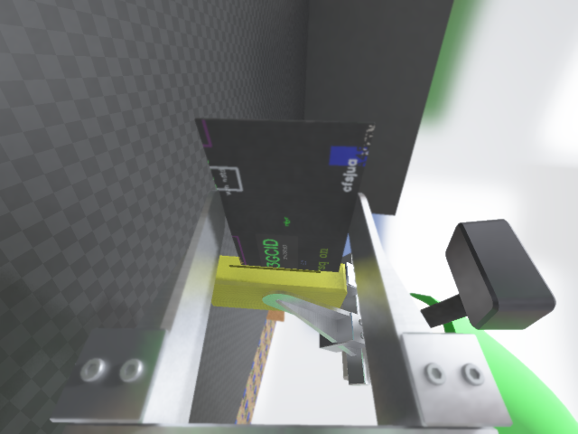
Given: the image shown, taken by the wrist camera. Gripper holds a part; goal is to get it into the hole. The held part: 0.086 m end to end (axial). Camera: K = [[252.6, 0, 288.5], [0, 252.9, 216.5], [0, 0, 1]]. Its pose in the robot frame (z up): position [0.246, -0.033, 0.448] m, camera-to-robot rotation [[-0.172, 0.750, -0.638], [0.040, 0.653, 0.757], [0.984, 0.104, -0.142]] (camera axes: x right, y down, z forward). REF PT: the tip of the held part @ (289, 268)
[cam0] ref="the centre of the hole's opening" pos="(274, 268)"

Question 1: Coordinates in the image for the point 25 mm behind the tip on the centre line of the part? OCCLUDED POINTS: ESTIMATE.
(287, 241)

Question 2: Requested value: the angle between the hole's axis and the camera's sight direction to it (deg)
28

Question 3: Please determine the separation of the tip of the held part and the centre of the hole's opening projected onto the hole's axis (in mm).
9

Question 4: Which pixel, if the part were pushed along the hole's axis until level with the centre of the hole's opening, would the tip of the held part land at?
(288, 275)

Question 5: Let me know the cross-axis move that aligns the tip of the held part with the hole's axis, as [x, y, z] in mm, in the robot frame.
[-2.5, -0.6, -9.2]

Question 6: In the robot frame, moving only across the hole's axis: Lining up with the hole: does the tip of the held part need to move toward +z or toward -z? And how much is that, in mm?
9 mm -z

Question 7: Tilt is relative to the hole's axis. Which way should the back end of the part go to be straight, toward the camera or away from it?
Toward the camera, by 2°.

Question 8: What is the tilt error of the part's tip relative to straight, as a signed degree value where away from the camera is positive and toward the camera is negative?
-2°

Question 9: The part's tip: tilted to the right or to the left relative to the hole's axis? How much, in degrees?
2° right

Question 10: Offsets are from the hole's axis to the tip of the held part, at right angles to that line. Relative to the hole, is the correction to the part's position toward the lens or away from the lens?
Away from the lens

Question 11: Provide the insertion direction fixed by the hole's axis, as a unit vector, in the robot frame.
[-0.02, 1.00, -0.06]

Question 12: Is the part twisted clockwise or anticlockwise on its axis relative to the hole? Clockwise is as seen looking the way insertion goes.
Clockwise

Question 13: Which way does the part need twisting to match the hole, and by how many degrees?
Counterclockwise, 2°

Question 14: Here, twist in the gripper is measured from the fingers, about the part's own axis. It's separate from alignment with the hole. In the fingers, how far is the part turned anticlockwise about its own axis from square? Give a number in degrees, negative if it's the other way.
-5

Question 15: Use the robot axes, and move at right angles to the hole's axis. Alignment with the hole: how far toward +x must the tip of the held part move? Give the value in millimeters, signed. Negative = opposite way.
-3
